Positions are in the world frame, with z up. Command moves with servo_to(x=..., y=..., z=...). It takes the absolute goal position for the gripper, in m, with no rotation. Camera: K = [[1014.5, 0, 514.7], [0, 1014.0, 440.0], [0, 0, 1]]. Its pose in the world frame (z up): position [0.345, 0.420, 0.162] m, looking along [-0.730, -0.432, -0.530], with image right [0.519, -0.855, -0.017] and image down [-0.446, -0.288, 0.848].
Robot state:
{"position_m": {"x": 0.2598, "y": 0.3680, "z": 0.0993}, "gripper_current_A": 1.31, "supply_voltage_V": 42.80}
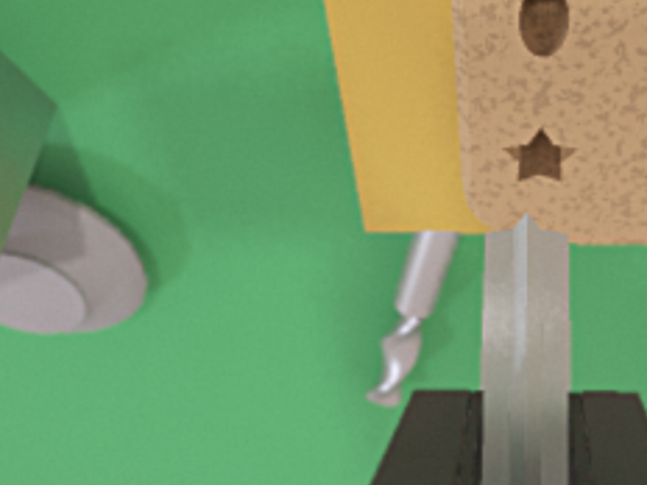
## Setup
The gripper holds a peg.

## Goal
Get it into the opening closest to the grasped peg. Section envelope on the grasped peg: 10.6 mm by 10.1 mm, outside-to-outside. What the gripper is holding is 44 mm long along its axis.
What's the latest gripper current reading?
1.31 A
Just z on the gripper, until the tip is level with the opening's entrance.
servo_to(x=0.2598, y=0.3680, z=0.0753)
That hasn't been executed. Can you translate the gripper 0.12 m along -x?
servo_to(x=0.1398, y=0.3680, z=0.0993)
